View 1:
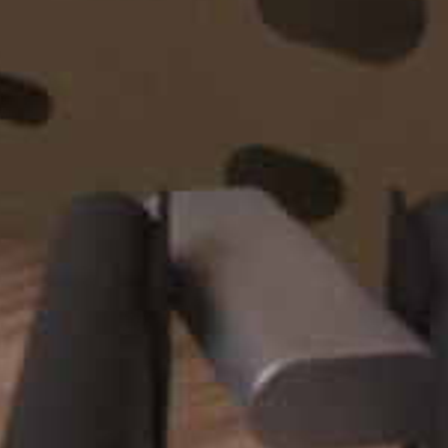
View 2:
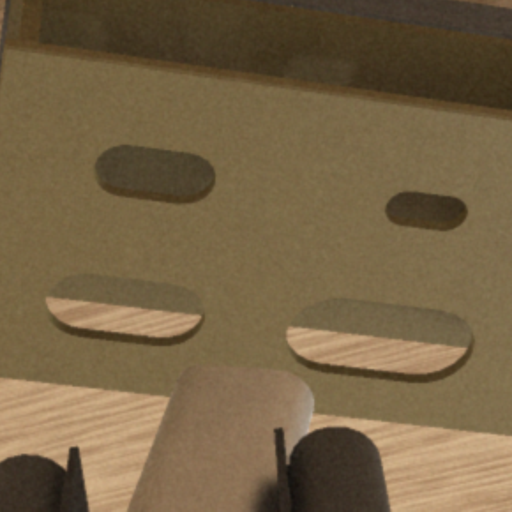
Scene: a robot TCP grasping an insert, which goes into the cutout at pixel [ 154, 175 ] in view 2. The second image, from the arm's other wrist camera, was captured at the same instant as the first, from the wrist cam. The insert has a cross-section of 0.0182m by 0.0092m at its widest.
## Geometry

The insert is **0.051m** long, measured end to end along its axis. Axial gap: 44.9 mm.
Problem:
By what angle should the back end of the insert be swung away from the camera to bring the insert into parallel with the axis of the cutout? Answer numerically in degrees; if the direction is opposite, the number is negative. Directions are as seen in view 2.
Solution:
4
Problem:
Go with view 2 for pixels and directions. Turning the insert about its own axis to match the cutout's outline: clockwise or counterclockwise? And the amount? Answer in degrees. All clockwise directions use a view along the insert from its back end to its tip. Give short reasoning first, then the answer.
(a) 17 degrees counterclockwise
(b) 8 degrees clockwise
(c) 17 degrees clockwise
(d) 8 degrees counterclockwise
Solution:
Across its tip, its midline runs from (177, 388) to (313, 399)
Matched to the cutout, that would run from (178, 372) to (311, 415)
So it's rolled about 17° counterclockwise
Answer: c
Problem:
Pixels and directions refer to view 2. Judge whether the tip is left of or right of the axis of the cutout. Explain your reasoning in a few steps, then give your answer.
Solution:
Tip at (244, 393), cutout at (154, 175)
Gap along the axis ≈ 44.9 mm
Pushed straight in, it lands at (226, 182)
Its miss has a component of 71.3 px right
Scale that way ≈ 6.49 px/mm
Offset = 71.3 / 6.49 = 11.0 mm
Answer: Right
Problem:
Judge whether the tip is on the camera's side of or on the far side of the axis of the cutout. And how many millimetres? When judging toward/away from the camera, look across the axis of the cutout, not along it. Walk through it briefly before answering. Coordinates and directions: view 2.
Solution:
Tip at (244, 393), cutout at (154, 175)
Gap along the axis ≈ 44.9 mm
Pushed straight in, it lands at (226, 182)
Its miss has a component of 11.1 px away from the camera
Scale that way ≈ 5.2 px/mm
Offset = 11.1 / 5.2 = 2.1 mm
Answer: 2.1 mm to the far side
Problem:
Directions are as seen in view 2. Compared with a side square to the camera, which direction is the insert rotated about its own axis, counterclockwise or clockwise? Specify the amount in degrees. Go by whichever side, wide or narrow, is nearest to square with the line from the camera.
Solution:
18 degrees counterclockwise
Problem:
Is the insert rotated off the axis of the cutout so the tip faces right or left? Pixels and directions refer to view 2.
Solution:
Right
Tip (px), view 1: (206, 226)
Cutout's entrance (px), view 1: (284, 185)
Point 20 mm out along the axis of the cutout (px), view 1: (289, 211)
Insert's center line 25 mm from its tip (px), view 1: (265, 297)
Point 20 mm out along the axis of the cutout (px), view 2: (156, 259)
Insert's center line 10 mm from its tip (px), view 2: (227, 447)
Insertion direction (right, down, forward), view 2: [-0.03, -0.55, 0.83]
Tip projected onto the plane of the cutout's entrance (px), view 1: (213, 166)
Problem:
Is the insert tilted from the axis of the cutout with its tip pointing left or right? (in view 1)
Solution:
Left
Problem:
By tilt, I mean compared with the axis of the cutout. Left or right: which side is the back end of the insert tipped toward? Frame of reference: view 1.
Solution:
Right
